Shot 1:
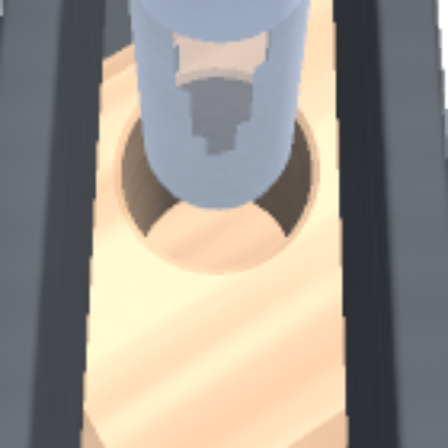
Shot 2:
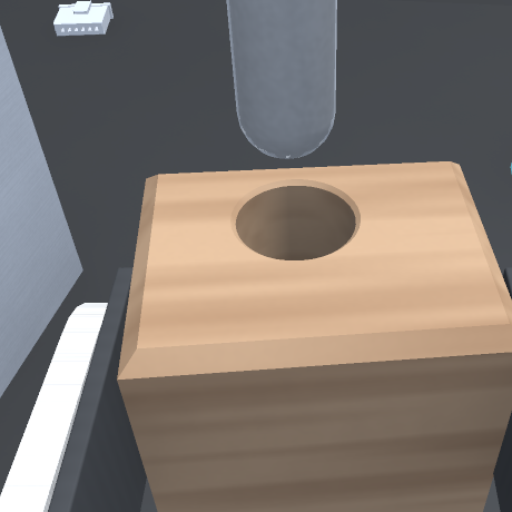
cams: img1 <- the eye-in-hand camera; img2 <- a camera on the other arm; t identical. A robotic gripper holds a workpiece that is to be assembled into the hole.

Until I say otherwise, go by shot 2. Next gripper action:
It's lined up and straight, so slide it straight in.
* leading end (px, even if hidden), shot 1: (217, 151)
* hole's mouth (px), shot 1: (216, 168)
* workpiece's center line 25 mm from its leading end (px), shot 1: (219, 16)
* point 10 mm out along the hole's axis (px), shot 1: (217, 125)
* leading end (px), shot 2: (287, 150)
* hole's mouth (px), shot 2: (295, 217)
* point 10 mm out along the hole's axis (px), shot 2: (293, 129)
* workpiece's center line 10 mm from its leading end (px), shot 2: (283, 44)
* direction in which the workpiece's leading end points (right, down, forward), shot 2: [-0.02, 0.72, 0.70]
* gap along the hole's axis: 8.5 mm
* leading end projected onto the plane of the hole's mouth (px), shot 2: (290, 224)
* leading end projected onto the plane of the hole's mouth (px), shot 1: (217, 187)
